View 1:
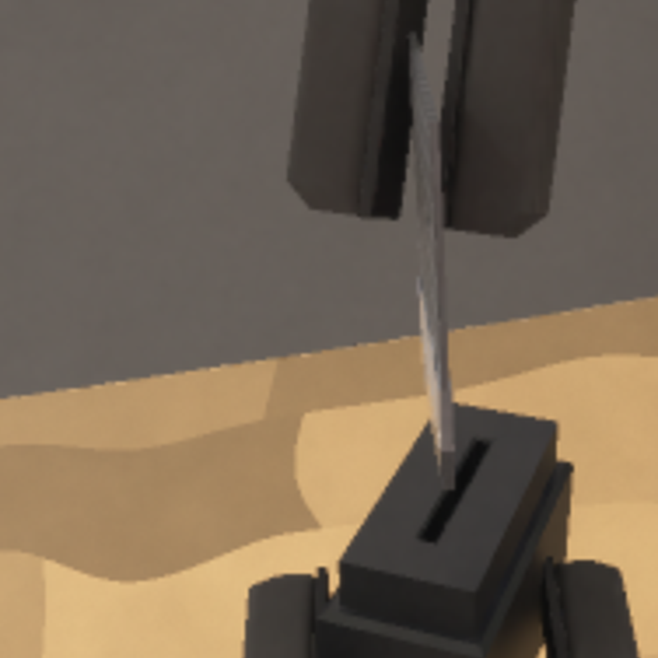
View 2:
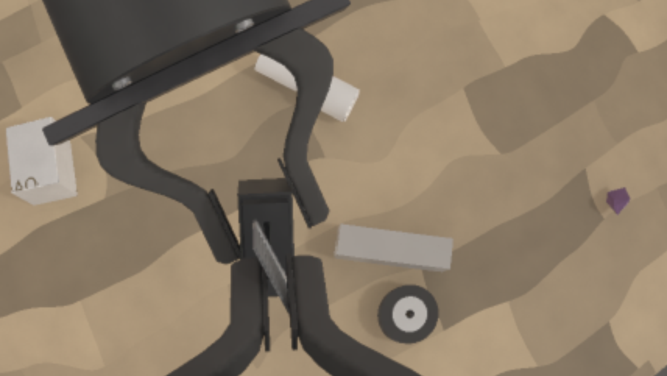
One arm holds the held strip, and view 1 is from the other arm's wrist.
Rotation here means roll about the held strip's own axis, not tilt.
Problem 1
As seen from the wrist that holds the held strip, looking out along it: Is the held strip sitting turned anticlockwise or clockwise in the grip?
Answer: Anticlockwise
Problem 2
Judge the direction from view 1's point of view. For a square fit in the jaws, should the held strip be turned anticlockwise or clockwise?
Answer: Clockwise
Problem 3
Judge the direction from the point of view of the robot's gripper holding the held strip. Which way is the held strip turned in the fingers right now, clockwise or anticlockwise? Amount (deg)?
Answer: Anticlockwise, 25°
